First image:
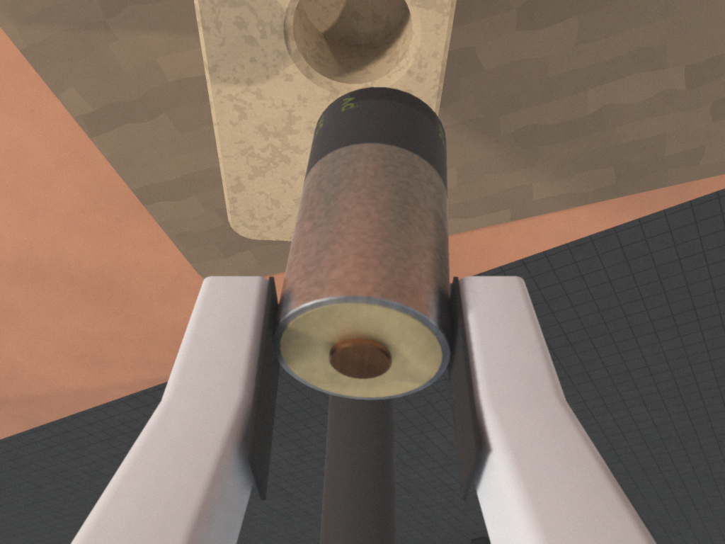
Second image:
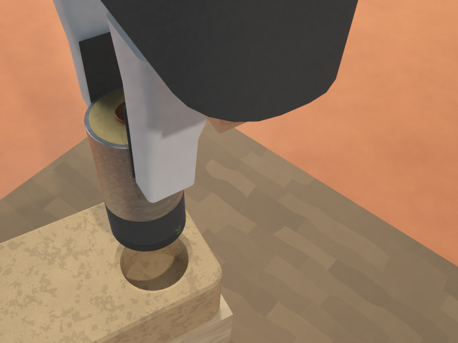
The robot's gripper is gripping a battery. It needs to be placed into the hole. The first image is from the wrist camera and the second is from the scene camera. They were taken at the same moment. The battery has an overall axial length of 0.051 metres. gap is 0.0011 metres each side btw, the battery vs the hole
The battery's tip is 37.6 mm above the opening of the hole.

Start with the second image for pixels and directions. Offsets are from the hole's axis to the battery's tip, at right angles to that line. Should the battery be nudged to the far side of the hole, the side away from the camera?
Yes

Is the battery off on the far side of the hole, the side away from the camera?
No

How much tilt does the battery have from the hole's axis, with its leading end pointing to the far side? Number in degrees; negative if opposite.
-2.9

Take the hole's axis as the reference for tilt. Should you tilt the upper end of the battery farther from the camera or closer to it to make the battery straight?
closer

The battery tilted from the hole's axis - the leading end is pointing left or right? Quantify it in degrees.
right, 1.2°

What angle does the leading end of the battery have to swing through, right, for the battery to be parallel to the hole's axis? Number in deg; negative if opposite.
-1.2
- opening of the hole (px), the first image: (352, 35)
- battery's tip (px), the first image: (379, 144)
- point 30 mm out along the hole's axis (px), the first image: (348, 108)
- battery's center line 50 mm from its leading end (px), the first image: (360, 355)
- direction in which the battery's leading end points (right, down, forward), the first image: [0.07, -0.75, 0.66]
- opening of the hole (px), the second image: (154, 257)
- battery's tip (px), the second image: (148, 220)
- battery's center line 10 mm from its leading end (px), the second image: (145, 202)
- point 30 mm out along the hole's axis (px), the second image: (149, 216)
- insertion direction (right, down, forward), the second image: [-0.05, 0.63, 0.78]
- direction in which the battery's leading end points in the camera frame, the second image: [-0.02, 0.67, 0.75]
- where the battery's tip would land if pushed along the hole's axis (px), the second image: (155, 272)
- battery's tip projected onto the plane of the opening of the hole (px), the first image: (379, 46)
